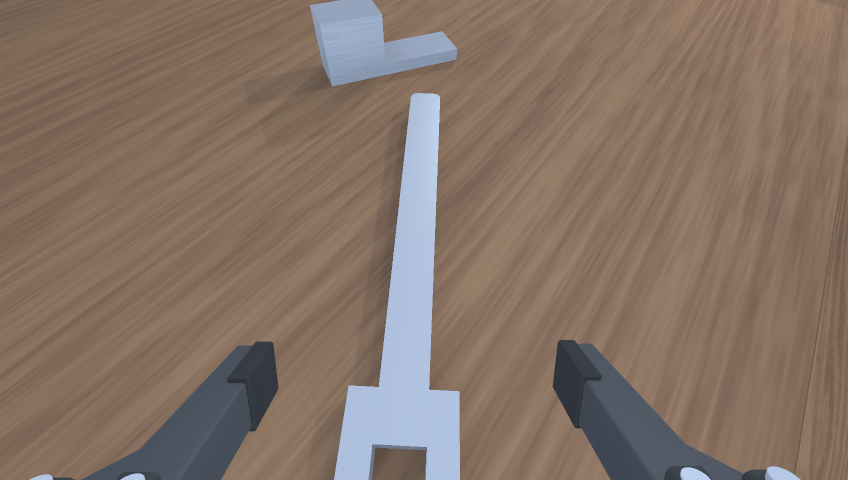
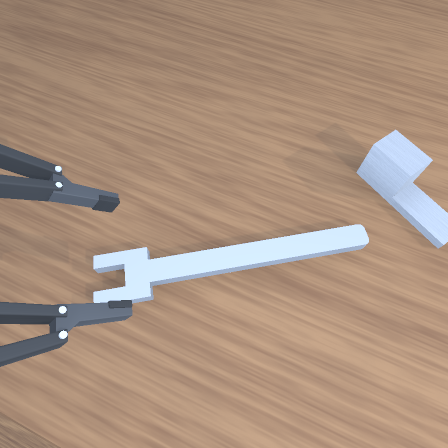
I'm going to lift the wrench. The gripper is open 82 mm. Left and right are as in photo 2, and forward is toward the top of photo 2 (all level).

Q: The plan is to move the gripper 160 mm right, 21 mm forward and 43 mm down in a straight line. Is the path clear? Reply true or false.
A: true
